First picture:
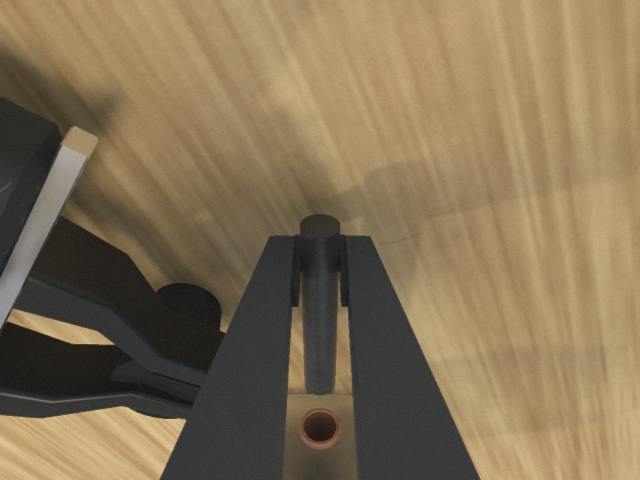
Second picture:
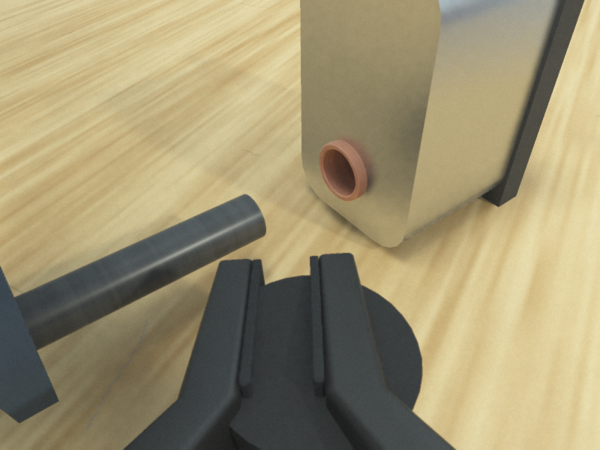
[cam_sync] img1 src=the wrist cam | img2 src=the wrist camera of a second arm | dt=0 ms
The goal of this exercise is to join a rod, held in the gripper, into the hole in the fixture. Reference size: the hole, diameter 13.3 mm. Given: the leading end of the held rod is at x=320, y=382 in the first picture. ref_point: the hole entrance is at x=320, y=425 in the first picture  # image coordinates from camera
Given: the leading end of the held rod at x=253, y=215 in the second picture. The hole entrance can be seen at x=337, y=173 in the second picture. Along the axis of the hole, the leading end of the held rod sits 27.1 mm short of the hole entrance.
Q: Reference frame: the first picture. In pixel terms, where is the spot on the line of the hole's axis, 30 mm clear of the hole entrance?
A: x=320, y=378
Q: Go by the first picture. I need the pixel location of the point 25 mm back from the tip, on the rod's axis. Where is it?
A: x=320, y=335
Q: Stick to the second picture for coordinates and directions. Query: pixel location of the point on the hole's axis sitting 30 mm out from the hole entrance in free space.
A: x=242, y=218
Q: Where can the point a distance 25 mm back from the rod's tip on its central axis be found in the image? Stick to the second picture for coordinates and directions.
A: x=159, y=260
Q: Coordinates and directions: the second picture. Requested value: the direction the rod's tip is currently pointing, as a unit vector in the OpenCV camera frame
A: [0.80, -0.41, 0.44]
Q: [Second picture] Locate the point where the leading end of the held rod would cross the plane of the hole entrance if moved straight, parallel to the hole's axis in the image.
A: x=337, y=175
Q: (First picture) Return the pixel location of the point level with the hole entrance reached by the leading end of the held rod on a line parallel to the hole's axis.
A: x=320, y=424
